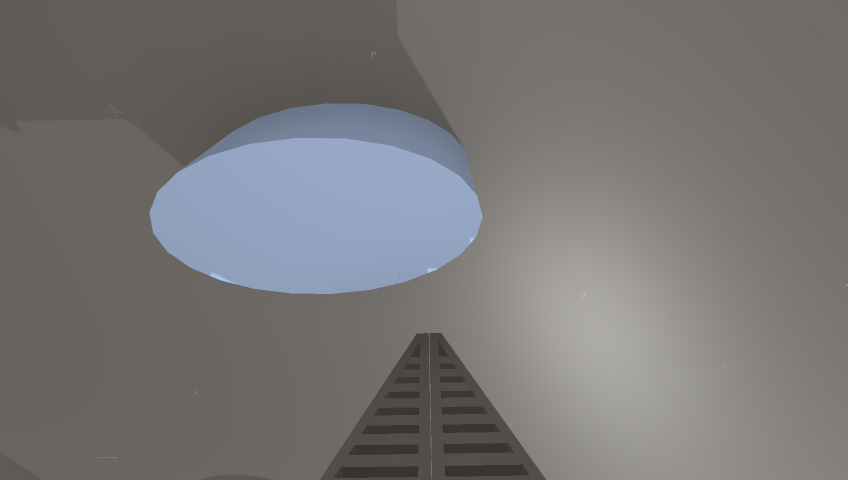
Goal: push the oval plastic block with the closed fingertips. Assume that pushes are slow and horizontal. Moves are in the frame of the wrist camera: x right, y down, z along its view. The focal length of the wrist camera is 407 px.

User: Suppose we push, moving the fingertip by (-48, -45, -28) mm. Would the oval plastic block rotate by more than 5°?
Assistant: Yes.

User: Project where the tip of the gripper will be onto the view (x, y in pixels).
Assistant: (244, 192)

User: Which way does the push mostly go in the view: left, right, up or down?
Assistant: left

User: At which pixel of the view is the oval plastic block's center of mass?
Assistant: (328, 196)

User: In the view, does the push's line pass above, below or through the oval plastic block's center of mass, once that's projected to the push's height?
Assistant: Below it
